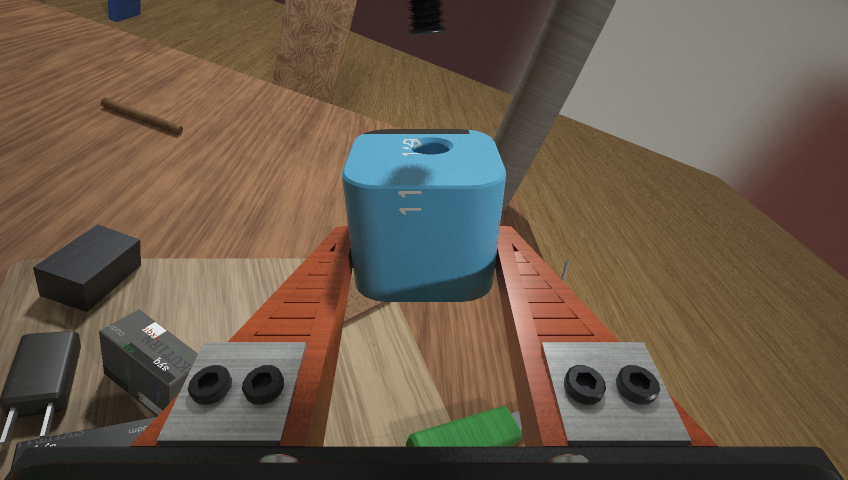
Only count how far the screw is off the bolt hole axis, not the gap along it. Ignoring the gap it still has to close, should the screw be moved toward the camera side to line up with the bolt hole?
Yes

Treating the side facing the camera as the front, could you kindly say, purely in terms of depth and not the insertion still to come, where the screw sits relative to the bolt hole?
Behind it

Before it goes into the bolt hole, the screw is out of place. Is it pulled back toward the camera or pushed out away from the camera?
Pushed out

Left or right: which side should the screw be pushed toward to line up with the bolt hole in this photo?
right

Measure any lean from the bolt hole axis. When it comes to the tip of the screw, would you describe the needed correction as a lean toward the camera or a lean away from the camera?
Away

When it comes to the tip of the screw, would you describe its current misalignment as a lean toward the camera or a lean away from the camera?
Toward

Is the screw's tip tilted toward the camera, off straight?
Yes.
